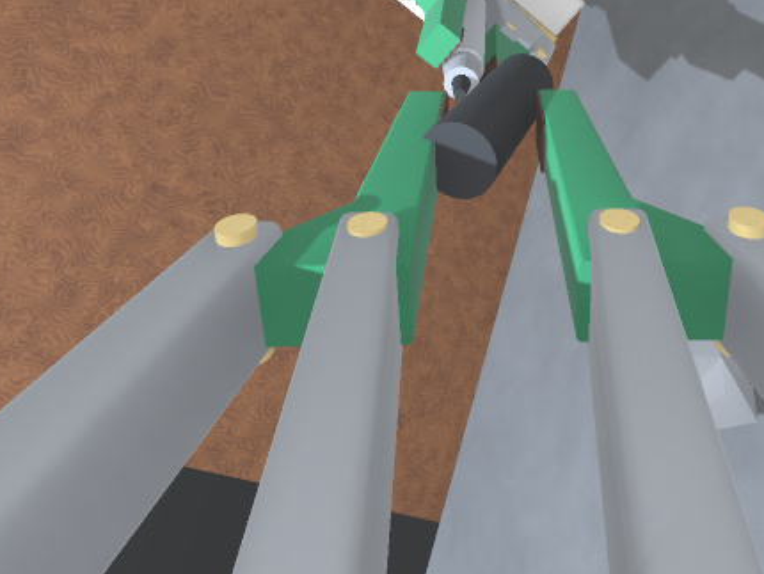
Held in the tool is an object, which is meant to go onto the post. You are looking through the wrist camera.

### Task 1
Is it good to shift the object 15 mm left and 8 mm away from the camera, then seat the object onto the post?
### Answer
Not yet. Swing the object's rear end 18° right, pivoting on its leading end. Then make that move, and push it straight on.
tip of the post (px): (459, 94)
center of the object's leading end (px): (524, 82)
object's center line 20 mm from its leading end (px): (497, 113)
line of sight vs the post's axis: 20°
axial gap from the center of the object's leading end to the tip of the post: 14 mm
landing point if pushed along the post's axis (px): (520, 63)
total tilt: 18°
